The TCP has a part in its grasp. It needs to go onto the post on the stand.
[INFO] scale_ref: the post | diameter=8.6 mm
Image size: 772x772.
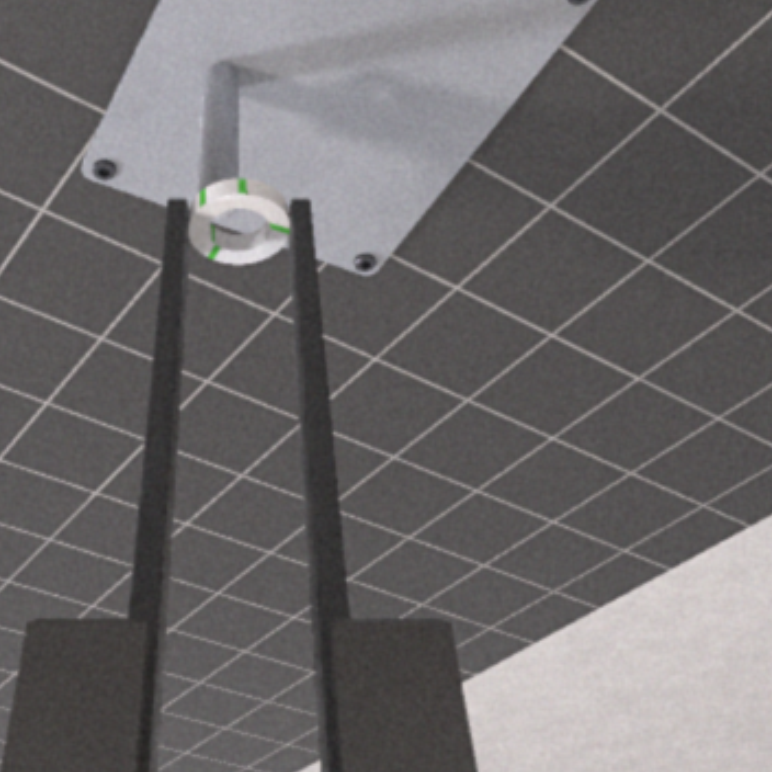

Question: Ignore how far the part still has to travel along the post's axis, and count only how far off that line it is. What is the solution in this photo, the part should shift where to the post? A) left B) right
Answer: A
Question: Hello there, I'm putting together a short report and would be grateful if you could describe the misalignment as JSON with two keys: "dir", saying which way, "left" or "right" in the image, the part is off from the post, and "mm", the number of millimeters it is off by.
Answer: {"dir": "right", "mm": 4.2}
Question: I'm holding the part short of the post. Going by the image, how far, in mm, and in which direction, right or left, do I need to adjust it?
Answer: 4.2 mm, left
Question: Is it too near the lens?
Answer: Yes
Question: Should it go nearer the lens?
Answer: No
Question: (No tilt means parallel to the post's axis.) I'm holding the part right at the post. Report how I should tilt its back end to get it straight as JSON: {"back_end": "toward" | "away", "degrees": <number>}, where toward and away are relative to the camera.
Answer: {"back_end": "toward", "degrees": 4}
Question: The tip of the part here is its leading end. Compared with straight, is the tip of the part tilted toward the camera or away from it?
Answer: The tip is tilted 4° toward the camera.
